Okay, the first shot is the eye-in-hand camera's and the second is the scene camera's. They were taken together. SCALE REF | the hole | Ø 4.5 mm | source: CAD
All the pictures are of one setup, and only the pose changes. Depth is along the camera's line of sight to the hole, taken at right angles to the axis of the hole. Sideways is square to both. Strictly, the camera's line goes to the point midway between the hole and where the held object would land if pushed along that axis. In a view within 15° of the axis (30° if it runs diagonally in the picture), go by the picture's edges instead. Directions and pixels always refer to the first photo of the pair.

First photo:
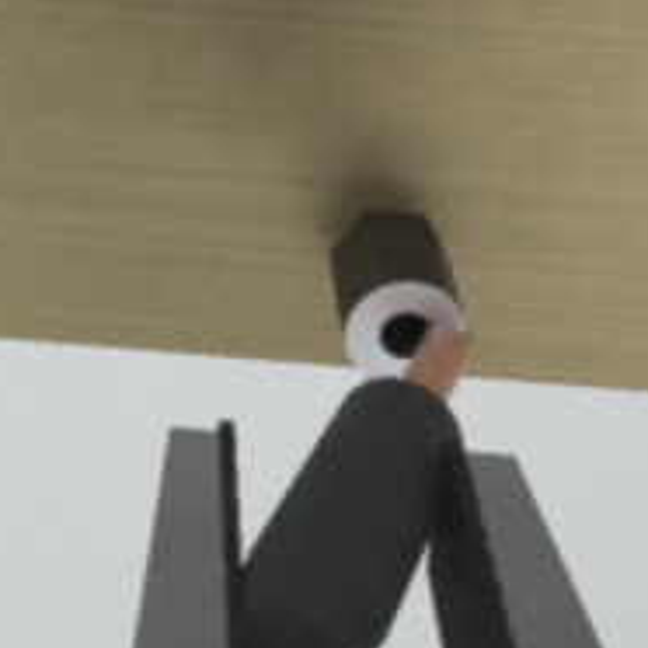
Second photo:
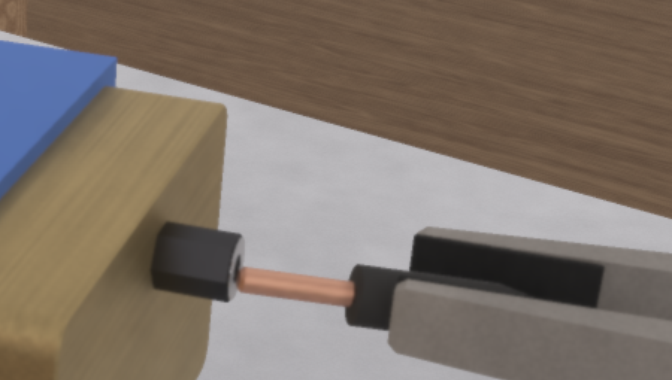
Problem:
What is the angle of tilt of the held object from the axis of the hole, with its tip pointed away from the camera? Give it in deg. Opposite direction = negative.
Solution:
+14
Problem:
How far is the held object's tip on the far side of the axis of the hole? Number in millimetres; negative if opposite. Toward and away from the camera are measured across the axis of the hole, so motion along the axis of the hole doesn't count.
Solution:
+1
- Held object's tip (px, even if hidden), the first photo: (448, 345)

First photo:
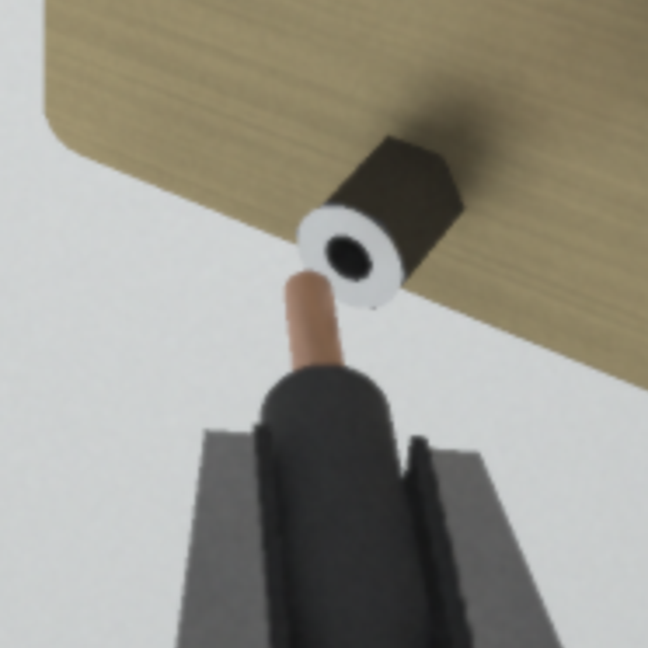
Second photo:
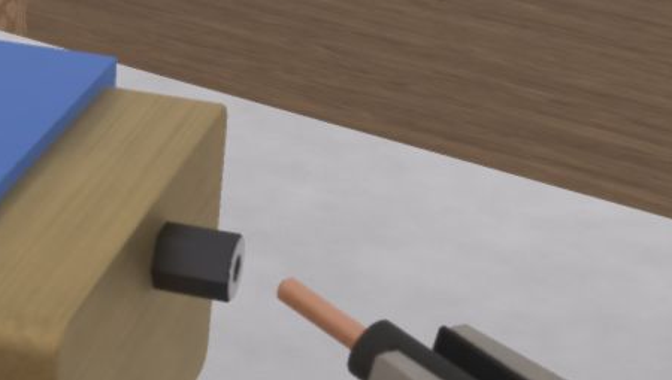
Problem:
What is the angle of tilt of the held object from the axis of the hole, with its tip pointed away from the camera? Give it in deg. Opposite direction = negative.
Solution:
+23
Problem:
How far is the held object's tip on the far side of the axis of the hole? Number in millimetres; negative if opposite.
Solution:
-1
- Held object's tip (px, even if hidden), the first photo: (307, 287)

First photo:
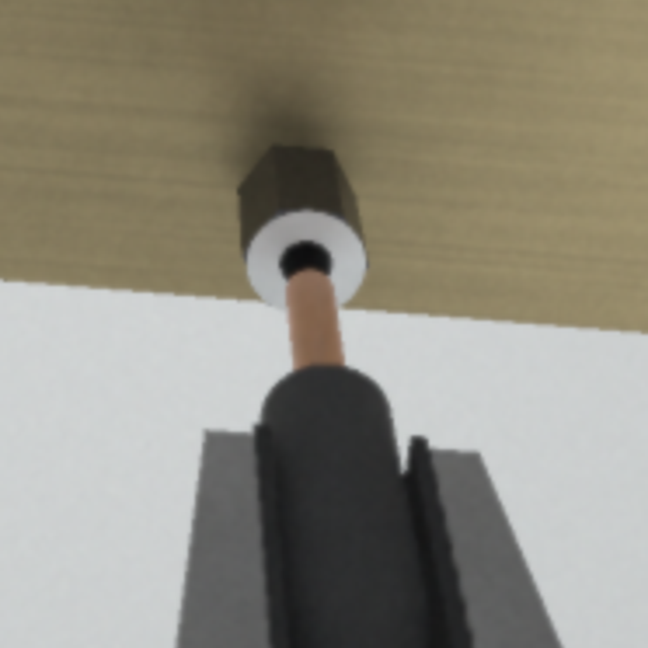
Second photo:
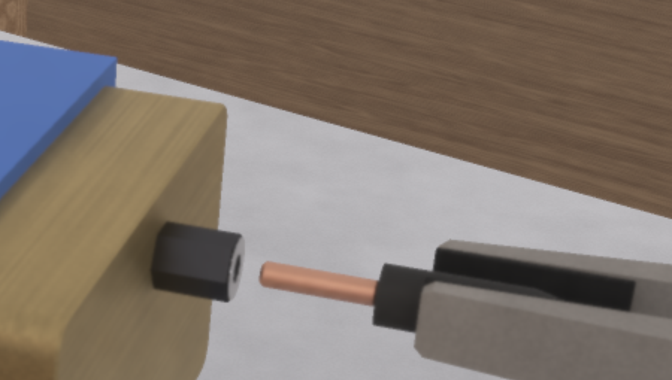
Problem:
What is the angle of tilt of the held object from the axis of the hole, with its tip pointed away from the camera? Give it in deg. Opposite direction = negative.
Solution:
0
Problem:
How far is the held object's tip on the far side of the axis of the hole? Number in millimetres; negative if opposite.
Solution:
0
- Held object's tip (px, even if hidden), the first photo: (309, 288)

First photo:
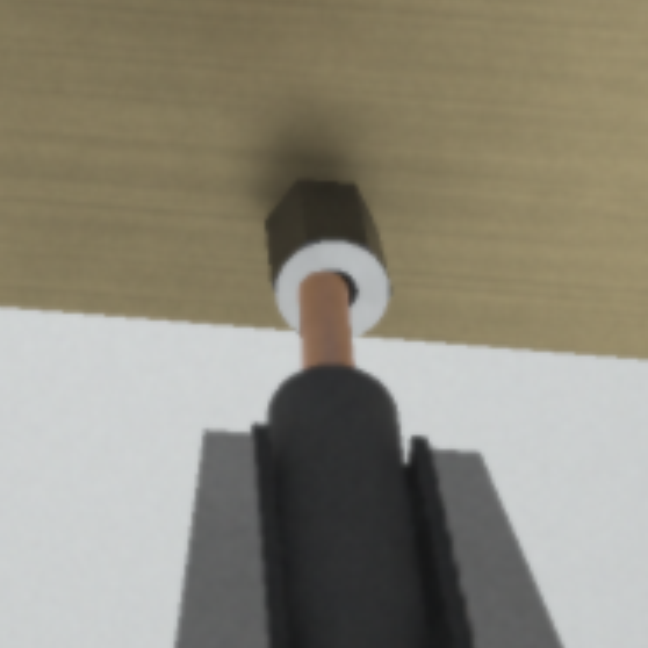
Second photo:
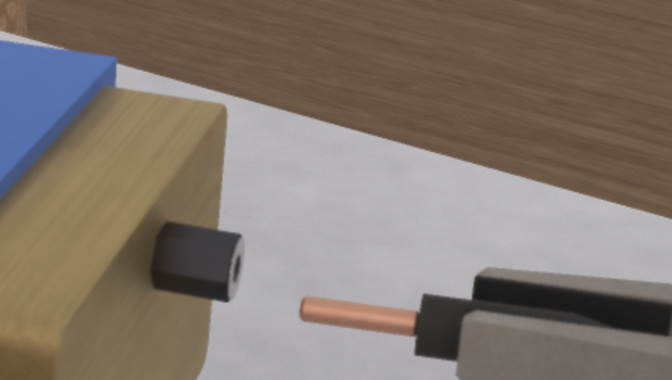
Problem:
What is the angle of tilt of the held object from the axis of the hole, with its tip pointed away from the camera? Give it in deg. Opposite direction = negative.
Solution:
-1
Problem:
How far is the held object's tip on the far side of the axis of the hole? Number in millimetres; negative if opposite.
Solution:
-6
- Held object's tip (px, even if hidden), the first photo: (322, 288)

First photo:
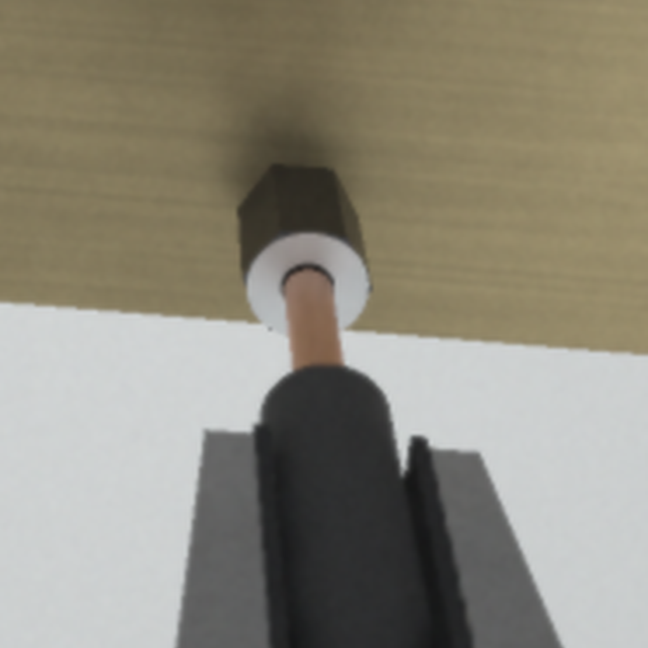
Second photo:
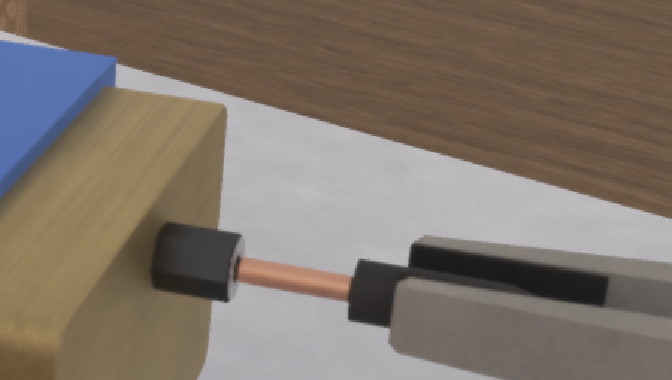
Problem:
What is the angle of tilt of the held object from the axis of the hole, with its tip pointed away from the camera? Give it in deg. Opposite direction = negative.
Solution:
0
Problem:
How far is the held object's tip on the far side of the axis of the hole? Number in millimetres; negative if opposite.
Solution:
0
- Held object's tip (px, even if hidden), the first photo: (307, 287)
